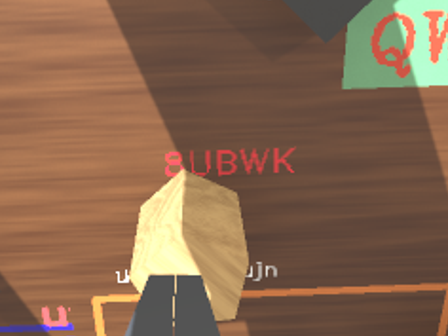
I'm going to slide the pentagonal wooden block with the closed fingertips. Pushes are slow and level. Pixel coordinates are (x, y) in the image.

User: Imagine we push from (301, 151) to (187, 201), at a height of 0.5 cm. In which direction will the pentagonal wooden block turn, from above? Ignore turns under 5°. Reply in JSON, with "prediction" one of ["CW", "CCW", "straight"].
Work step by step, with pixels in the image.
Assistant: In the image, it goes mostly left.
The center of mass is at (191, 245). Projected to the push's height, it's at (191, 219).
The push's line passes above the center of mass.
Pushing left, above the center of mass, turns it counterclockwise.
Answer: {"prediction": "CCW"}
